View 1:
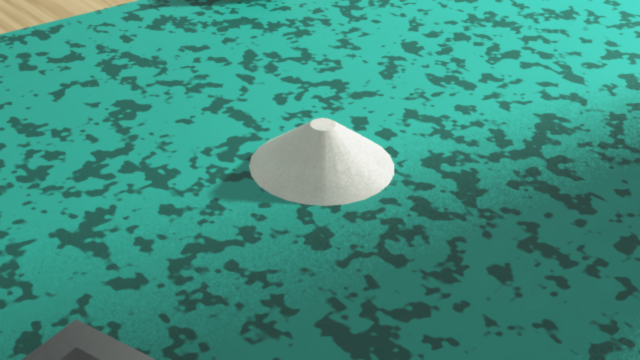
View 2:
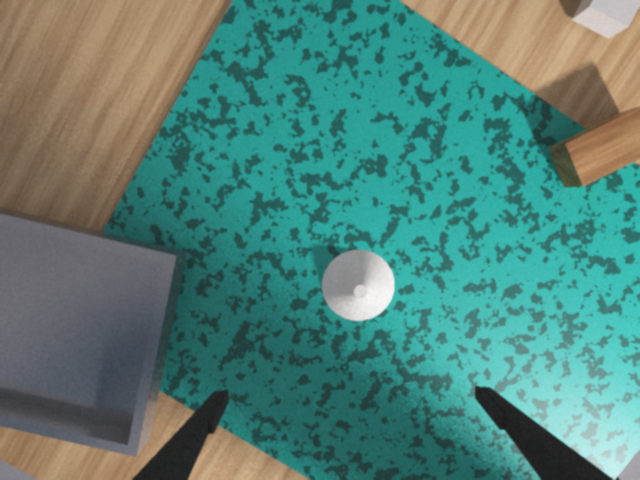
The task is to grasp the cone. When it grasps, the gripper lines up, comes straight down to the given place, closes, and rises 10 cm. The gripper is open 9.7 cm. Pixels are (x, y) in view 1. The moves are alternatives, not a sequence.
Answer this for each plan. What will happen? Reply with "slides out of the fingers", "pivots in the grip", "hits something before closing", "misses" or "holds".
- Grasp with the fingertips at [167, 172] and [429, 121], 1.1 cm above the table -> slides out of the fingers
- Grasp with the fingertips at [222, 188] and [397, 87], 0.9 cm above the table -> slides out of the fingers
